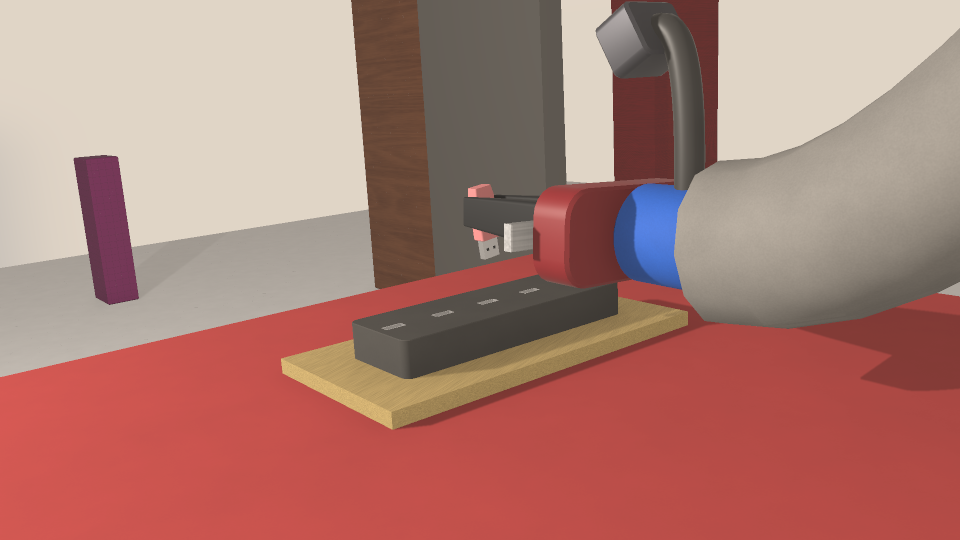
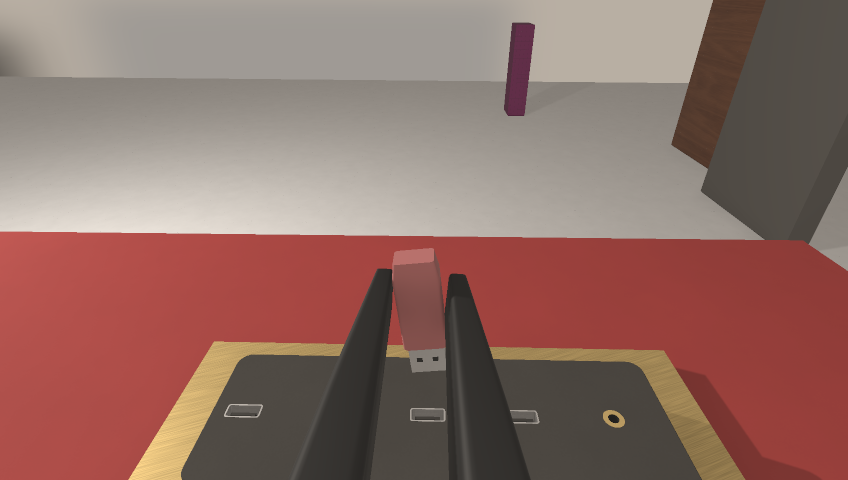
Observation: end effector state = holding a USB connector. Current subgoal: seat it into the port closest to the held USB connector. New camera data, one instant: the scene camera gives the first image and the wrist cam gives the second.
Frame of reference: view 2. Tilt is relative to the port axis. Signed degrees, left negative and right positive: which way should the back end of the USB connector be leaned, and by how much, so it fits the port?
+7°
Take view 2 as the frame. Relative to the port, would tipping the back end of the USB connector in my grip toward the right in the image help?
Yes
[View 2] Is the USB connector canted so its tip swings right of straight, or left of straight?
Right
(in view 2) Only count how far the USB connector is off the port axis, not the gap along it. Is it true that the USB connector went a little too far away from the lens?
No
